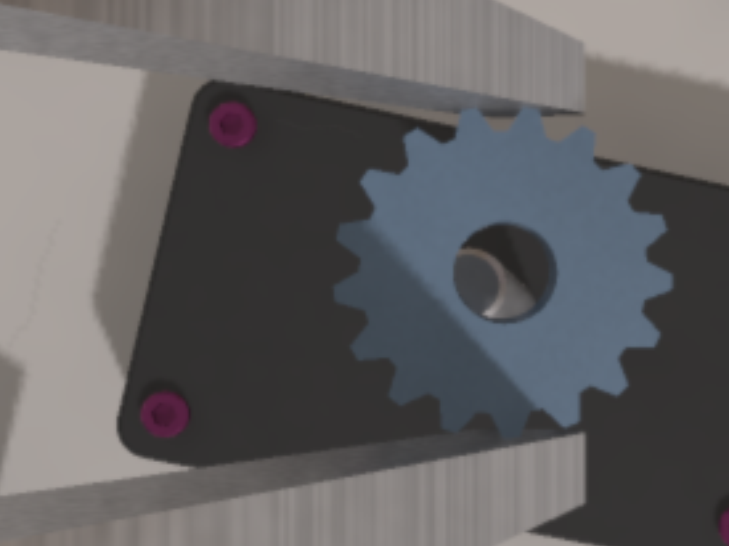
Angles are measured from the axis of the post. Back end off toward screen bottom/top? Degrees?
Toward screen bottom, 4°
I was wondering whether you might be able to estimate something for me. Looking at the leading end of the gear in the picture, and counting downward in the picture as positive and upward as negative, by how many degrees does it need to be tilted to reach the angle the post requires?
+4°
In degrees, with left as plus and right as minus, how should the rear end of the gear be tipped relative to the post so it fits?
+5°
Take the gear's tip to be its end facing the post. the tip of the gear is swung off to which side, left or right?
left
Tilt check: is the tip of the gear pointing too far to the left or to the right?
left
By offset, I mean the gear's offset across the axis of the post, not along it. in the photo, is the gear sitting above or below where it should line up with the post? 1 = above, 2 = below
1
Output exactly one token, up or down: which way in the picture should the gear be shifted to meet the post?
down
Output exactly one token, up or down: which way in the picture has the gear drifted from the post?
up
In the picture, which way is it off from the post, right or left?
right
